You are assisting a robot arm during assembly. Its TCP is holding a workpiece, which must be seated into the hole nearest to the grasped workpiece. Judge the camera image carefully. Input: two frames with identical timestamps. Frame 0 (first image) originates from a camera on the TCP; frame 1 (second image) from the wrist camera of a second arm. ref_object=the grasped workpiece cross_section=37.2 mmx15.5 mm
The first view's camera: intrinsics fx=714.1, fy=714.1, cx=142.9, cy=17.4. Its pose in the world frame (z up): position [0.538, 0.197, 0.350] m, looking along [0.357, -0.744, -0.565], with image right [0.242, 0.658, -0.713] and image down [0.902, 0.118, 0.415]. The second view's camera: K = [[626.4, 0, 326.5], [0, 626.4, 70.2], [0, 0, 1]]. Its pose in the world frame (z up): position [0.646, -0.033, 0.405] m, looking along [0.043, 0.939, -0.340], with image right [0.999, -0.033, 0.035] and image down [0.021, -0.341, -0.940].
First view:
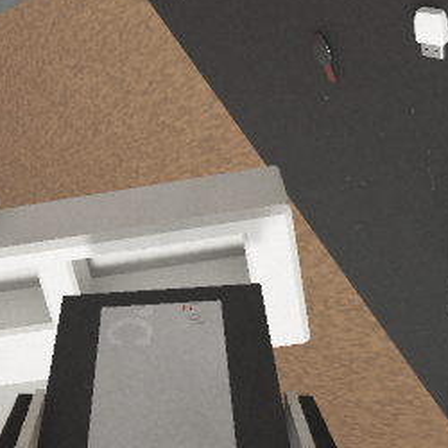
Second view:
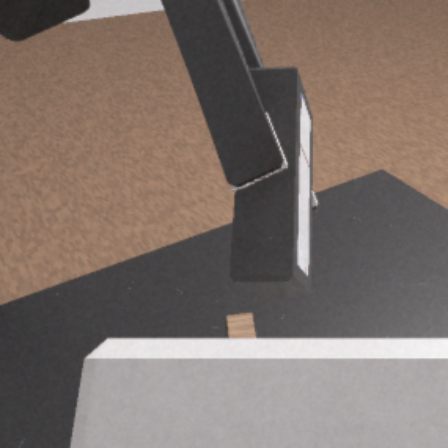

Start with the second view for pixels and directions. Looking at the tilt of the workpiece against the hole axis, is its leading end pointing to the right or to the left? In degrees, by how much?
0 degrees

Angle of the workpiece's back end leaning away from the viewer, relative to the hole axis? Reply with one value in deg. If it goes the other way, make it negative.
-1

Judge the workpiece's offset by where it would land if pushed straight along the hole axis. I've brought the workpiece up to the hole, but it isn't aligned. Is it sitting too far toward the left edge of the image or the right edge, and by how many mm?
The left edge, 8.2 mm

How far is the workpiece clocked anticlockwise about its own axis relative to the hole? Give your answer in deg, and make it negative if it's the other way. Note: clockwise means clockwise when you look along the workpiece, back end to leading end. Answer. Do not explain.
-6

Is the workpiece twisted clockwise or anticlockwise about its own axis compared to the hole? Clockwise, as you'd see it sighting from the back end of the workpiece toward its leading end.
Clockwise

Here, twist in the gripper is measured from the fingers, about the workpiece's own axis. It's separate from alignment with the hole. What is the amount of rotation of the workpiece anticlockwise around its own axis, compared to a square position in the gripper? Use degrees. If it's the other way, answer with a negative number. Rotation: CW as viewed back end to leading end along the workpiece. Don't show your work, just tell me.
5

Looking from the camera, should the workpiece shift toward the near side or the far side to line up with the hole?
Near side

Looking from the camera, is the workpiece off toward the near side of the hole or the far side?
Far side

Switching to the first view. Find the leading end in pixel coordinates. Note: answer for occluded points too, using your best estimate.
(164, 316)

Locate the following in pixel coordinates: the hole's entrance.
(162, 280)

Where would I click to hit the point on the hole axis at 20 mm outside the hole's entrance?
(164, 352)

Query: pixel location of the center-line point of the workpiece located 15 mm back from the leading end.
(165, 381)

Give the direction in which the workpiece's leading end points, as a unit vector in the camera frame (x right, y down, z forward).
[0.02, -0.37, 0.93]

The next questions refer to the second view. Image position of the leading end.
(274, 290)

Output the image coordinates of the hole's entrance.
(303, 370)

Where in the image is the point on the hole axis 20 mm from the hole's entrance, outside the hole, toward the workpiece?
(305, 286)

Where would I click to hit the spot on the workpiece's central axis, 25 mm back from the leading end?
(277, 197)

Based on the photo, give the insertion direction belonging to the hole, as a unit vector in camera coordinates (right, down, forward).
[0.00, 0.89, -0.45]

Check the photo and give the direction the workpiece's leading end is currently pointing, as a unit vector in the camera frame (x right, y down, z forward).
[0.00, 0.90, -0.44]

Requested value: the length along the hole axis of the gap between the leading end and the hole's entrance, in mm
19.1

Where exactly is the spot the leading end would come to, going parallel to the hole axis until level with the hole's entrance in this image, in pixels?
(271, 370)

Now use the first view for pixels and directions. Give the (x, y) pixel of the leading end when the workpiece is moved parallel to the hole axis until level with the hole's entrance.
(163, 249)

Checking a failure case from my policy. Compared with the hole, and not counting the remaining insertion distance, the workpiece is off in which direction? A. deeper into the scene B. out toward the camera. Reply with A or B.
B

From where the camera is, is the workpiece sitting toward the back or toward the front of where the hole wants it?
front
